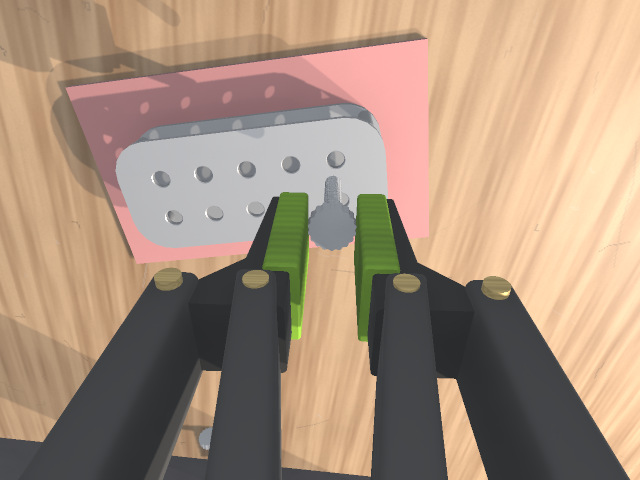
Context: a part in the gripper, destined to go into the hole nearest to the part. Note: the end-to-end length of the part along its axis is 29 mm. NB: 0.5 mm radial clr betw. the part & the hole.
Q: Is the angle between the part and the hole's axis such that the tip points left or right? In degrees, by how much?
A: 0 deg
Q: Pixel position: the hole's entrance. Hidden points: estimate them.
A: (335, 160)
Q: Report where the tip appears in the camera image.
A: (333, 183)
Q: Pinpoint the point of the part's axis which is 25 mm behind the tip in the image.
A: (332, 222)
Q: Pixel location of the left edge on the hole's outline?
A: (326, 159)
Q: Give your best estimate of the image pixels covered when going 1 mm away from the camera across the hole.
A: 2.8
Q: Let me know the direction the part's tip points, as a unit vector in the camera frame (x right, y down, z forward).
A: [0.04, -0.51, 0.86]
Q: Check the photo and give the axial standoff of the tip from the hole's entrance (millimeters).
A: 19 mm
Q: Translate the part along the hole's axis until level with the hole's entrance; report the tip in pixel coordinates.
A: (333, 160)
